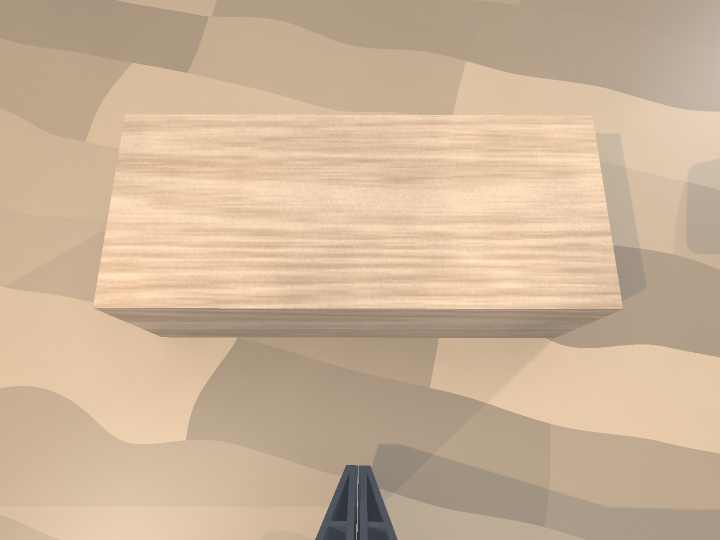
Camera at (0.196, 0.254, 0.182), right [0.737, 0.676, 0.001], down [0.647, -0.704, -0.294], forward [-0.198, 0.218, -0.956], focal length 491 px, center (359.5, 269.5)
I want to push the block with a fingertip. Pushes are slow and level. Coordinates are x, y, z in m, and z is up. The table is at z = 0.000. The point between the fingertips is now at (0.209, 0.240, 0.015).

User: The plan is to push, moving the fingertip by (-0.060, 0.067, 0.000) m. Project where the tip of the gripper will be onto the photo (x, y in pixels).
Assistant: (360, 221)

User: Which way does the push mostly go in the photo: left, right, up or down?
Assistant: up

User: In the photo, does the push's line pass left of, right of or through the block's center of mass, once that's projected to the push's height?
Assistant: Through it

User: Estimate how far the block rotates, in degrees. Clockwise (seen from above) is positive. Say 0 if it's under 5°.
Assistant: 0
